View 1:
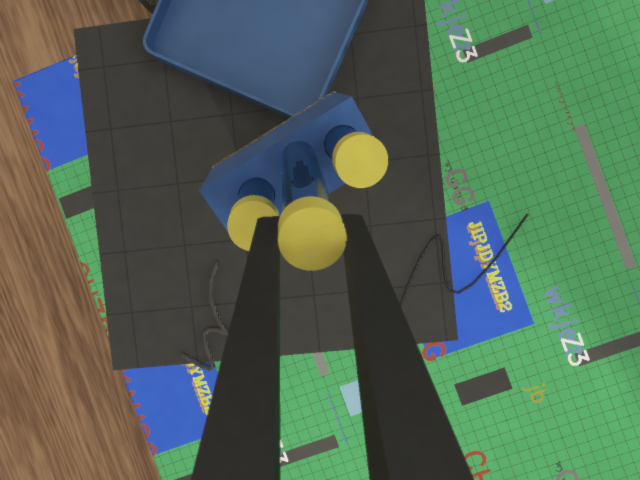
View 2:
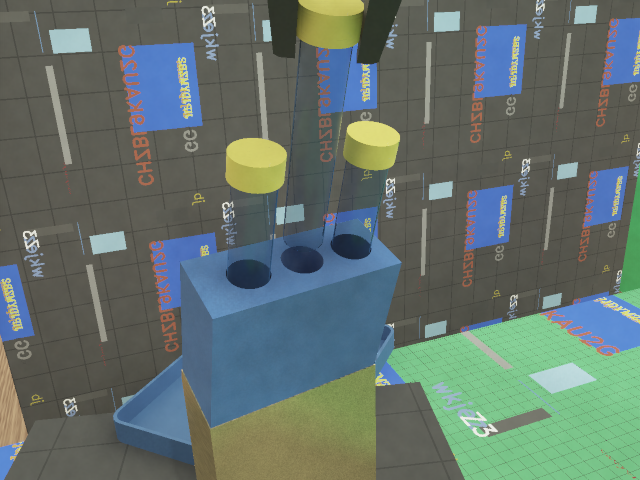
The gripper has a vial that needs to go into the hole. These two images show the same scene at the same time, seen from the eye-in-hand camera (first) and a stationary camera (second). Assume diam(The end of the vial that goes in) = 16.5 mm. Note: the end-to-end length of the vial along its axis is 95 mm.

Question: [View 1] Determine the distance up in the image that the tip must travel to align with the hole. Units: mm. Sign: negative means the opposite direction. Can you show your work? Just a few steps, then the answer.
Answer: Tip at x=298, y=158, hole at x=299, y=169
Gap along the axis ≈ 5.5 mm
Pushed straight in, it lands at x=298, y=156
Its miss has a component of 13.3 px up in the image
Scale that way ≈ 2.13 px/mm
Offset = 13.3 / 2.13 = 6.2 mm
Answer: -6.2
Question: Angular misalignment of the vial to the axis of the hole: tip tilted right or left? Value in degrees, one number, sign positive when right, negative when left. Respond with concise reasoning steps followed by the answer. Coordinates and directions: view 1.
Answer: Tip at x=298, y=158
50 mm back along its center line: x=304, y=191
If it were straight, that would be at x=306, y=179
The difference has a component of 2.1 px left
At about 2.73 px/mm, that's 2.1 / 2.73 = 0.8 mm
Its tail end leans asin(0.8 / 50) = 1° that way, so its tip points right
Answer: 1
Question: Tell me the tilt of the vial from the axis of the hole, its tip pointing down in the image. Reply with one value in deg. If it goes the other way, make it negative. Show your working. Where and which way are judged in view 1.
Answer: Tip at x=298, y=158
50 mm back along its center line: x=304, y=191
If it were straight, that would be at x=306, y=179
The difference has a component of 12.7 px down in the image
At about 2.69 px/mm, that's 12.7 / 2.69 = 4.7 mm
Its tail end leans asin(4.7 / 50) = 5° that way, so its tip points up in the image
Answer: -5
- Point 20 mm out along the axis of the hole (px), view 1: x=302, y=177
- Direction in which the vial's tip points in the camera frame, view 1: [-0.08, -0.39, 0.92]
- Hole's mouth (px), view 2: x=302, y=259
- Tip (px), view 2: x=302, y=239
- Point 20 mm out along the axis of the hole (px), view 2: x=307, y=218
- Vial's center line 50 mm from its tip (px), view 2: x=315, y=133
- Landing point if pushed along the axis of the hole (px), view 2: x=301, y=249
